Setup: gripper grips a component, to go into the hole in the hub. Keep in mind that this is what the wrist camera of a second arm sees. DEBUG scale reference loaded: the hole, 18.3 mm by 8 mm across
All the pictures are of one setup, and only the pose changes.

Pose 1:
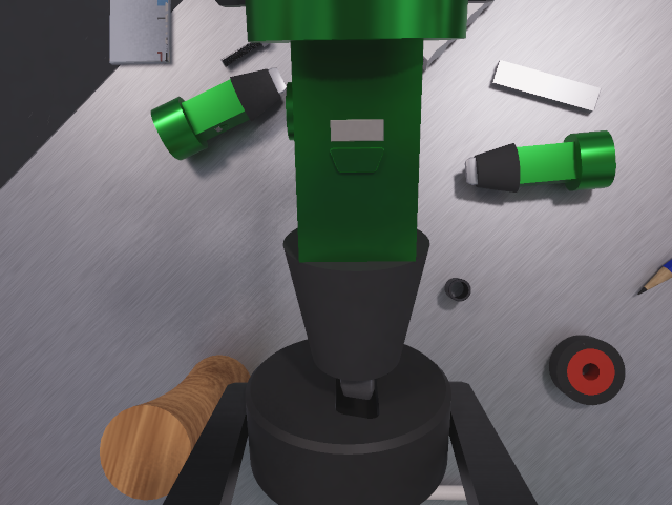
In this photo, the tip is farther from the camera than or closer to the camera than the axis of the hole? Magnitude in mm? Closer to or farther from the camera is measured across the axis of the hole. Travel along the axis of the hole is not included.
0 mm
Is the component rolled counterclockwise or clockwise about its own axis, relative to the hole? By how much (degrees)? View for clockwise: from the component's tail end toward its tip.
0°
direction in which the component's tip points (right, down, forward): [0.01, 0.94, 0.34]
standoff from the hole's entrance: 2 mm

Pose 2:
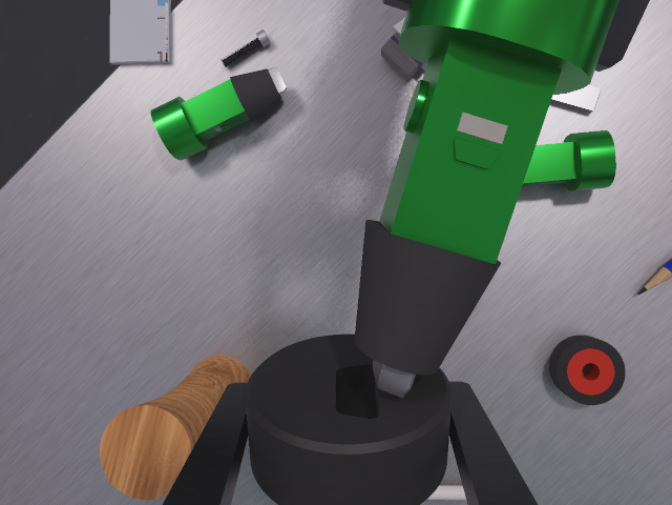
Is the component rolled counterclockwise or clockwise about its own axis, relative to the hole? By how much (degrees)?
0°
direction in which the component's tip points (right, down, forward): [-0.28, 0.95, 0.14]
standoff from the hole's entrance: 2 mm

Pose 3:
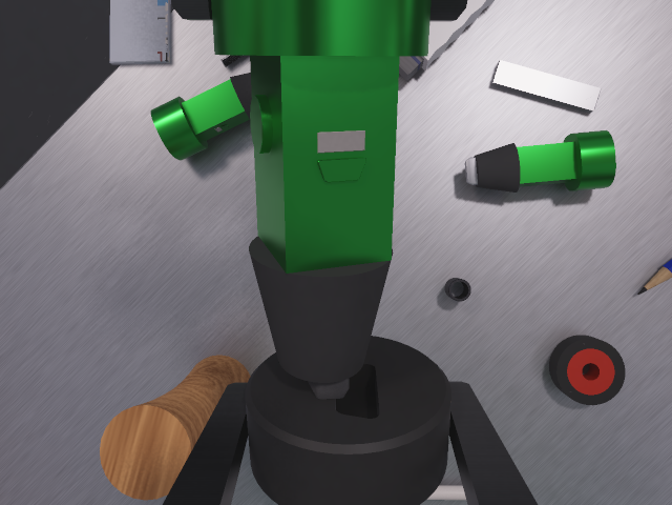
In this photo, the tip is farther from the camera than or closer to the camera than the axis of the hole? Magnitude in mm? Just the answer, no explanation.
farther, 3 mm
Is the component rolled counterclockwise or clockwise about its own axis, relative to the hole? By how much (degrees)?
counterclockwise, 21°
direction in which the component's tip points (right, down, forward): [-0.01, 0.94, 0.33]
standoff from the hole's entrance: 0 mm

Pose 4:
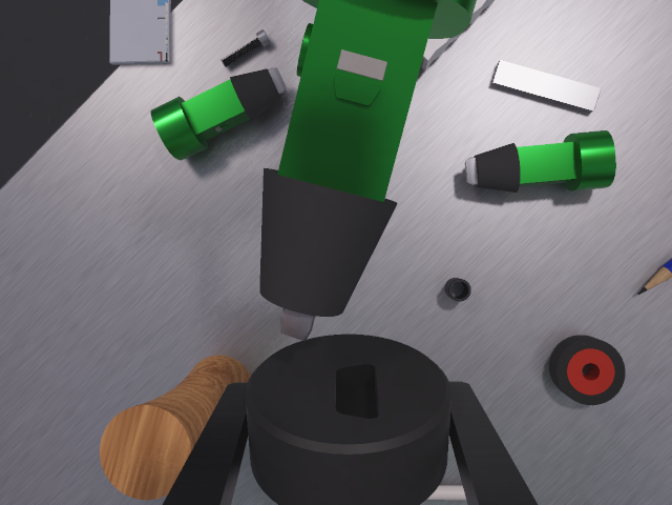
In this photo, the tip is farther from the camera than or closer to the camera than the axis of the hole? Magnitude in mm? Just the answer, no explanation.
farther, 4 mm
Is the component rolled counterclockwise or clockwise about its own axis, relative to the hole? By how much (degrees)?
0°
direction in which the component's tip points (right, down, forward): [-0.25, 0.96, 0.15]
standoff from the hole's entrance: 11 mm

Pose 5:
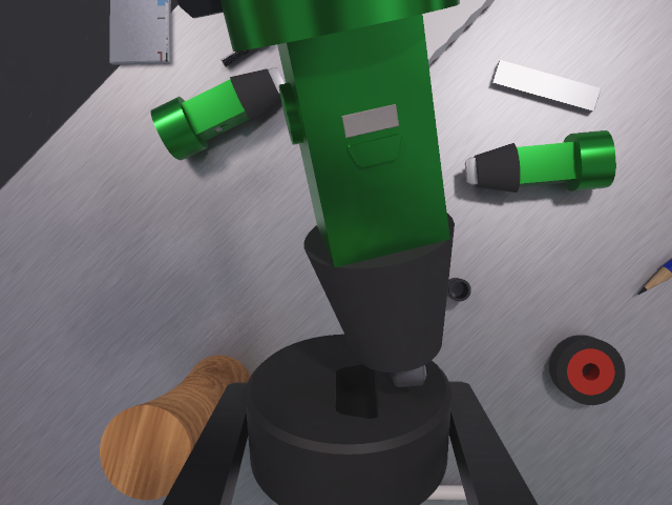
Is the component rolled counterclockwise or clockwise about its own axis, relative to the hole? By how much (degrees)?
counterclockwise, 10°
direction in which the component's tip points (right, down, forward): [0.19, 0.90, 0.38]
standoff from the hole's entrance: 5 mm

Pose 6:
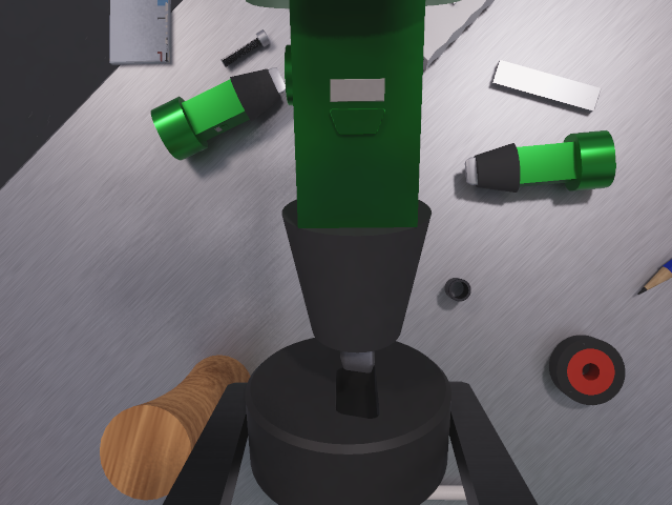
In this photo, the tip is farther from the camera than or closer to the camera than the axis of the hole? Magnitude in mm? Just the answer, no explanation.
0 mm
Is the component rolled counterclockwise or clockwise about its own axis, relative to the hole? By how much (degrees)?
0°
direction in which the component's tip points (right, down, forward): [0.01, 0.94, 0.34]
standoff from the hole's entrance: 8 mm

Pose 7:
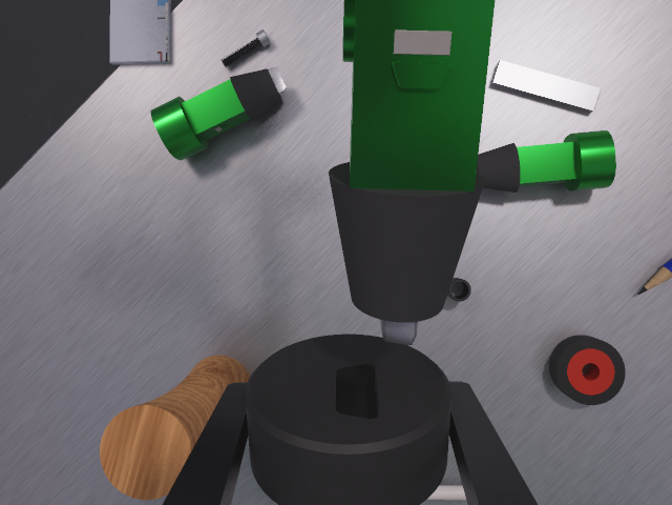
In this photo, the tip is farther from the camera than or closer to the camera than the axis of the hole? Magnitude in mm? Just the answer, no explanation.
closer, 1 mm
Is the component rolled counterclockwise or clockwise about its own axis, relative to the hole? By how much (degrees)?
0°
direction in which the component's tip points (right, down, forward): [-0.02, 0.94, 0.34]
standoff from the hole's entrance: 14 mm

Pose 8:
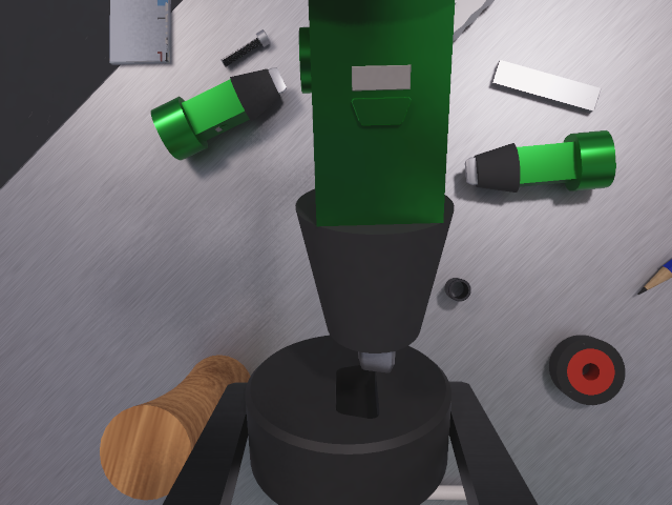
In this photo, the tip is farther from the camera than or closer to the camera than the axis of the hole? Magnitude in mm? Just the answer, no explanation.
closer, 3 mm
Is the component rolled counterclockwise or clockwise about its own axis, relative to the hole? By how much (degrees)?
counterclockwise, 2°
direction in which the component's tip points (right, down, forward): [0.02, 0.93, 0.38]
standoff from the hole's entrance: 10 mm
